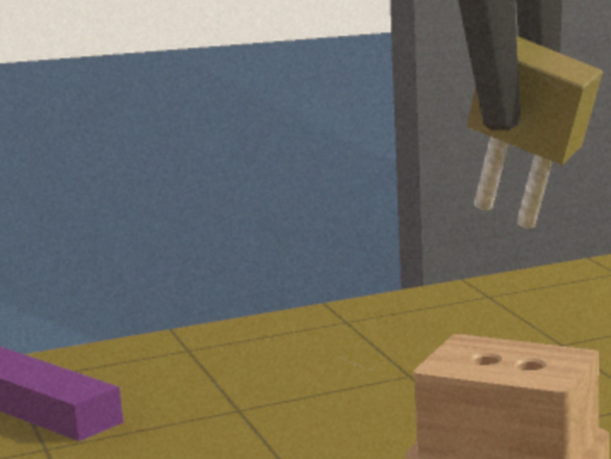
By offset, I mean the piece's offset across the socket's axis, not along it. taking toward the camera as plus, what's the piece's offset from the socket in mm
-4.6 mm
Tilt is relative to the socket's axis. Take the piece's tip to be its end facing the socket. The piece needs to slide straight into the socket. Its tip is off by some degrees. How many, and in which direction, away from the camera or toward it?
13 degrees, away from the camera.
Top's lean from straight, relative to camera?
13° toward the camera.
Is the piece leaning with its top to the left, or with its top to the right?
Top to the right
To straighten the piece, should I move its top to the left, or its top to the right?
Top to the left
